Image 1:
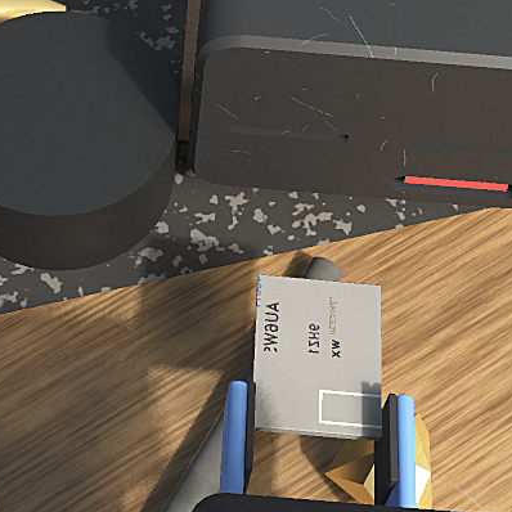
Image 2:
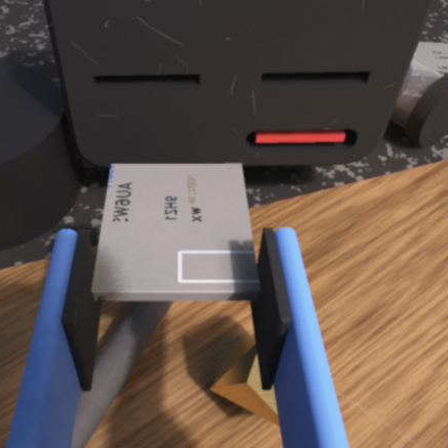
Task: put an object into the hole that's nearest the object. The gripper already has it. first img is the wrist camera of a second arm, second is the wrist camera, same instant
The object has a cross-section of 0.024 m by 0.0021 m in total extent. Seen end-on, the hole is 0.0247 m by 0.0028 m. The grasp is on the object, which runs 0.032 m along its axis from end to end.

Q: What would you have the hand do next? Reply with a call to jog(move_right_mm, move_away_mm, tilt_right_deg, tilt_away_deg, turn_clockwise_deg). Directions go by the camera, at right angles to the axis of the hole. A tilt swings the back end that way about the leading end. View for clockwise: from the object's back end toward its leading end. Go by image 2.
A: jog(-6.6, 2.1, 1, 3, 0)
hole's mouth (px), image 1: [289, 133]
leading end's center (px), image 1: [318, 281]
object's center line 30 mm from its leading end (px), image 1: [316, 423]
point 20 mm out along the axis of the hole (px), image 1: [286, 217]
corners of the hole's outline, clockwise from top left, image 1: [230, 125], [348, 135], [346, 142], [229, 132]
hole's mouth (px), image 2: [146, 80]
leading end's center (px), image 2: [176, 168]
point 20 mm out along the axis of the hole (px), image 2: [143, 130]
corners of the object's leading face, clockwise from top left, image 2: [111, 163], [241, 162], [240, 172], [112, 173]
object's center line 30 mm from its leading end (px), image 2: [175, 286]
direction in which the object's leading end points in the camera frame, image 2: [0.01, -0.76, 0.65]
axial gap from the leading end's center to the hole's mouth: 0.0348 m
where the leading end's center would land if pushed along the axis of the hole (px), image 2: [175, 73]
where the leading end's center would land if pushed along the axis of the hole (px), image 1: [321, 132]
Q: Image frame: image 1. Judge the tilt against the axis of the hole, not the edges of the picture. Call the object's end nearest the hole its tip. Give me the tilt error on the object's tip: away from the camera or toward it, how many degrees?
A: Away from the camera, 3°
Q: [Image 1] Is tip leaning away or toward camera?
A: away
